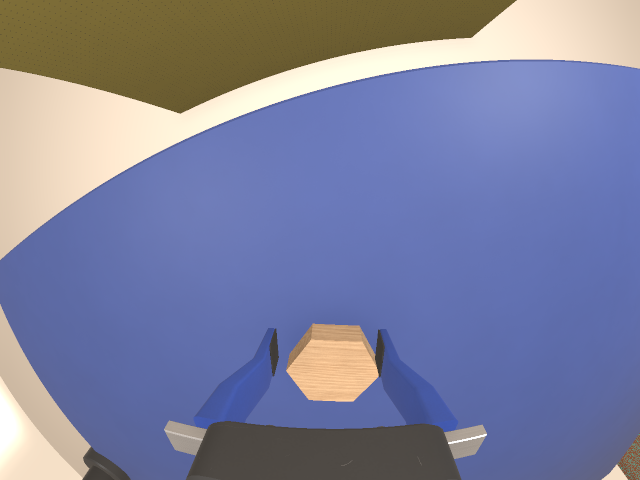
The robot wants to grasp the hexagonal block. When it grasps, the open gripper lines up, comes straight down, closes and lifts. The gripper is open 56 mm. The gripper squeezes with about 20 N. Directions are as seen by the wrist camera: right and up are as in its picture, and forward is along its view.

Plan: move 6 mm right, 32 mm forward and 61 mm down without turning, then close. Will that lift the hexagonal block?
No.

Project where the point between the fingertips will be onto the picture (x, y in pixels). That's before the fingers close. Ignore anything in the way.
[333, 403]
